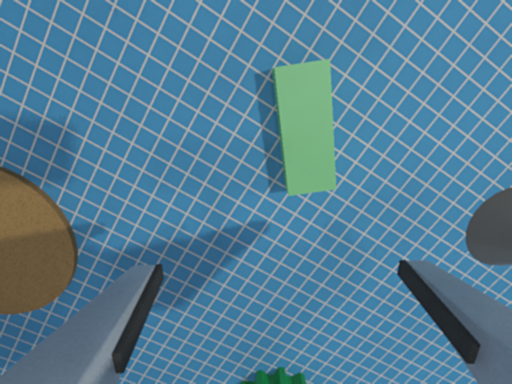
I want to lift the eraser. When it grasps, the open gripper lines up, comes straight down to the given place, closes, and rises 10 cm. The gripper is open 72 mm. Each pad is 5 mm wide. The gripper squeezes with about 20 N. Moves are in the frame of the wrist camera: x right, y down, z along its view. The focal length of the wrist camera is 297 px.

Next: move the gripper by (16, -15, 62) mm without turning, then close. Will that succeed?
No.

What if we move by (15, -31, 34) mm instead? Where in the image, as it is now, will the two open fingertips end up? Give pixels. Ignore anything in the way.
(224, 175) and (393, 173)

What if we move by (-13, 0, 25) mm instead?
(150, 253) and (334, 250)

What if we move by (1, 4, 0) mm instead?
(166, 285) and (400, 280)

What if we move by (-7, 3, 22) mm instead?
(163, 263) and (352, 260)

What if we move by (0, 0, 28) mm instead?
(185, 252) and (364, 248)

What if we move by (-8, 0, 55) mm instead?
(182, 241) and (328, 238)
